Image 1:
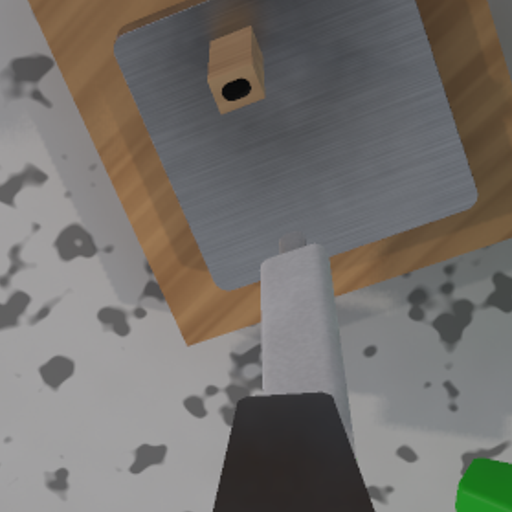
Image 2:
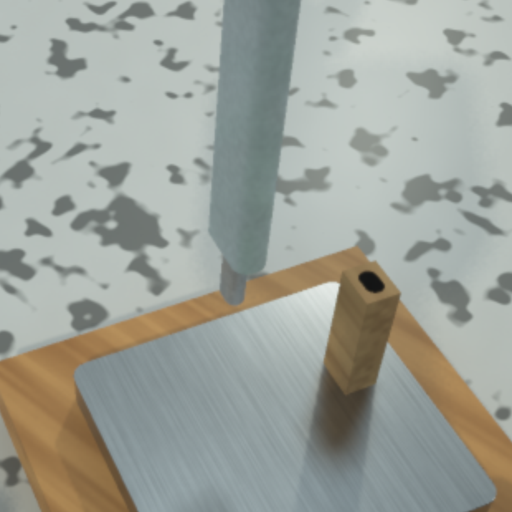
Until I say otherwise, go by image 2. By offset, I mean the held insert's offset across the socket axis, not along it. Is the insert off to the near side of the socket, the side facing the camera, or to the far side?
near
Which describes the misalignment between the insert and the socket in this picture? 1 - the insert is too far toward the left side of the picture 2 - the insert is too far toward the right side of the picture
1
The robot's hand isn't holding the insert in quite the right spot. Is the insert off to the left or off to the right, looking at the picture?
It's off to the left.
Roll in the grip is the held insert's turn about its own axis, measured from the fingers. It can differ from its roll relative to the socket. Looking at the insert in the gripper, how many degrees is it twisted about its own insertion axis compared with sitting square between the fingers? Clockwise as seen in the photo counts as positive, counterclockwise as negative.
-16°
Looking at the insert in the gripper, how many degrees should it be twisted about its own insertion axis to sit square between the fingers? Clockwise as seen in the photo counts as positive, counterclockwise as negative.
16°
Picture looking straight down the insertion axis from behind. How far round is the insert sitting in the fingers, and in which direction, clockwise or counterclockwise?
16° counterclockwise
